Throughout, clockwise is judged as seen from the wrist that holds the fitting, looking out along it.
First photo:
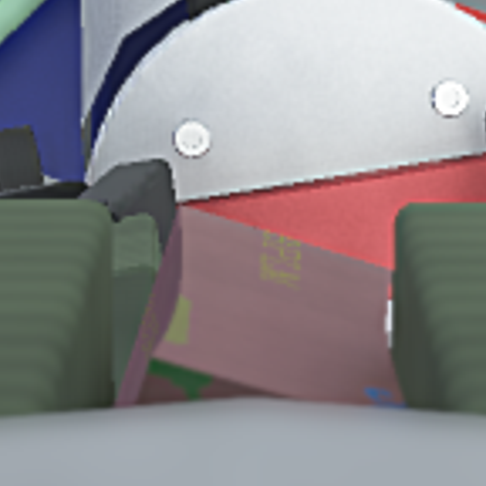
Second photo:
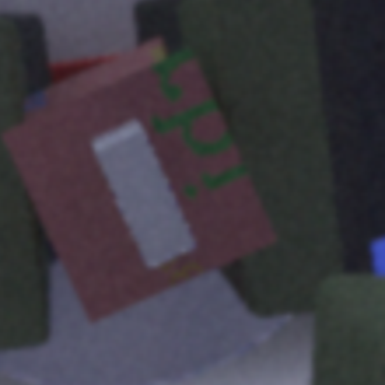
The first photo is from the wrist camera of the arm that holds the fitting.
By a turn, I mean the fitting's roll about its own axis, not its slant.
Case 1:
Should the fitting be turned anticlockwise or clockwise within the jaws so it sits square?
anticlockwise

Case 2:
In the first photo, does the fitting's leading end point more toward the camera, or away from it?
away
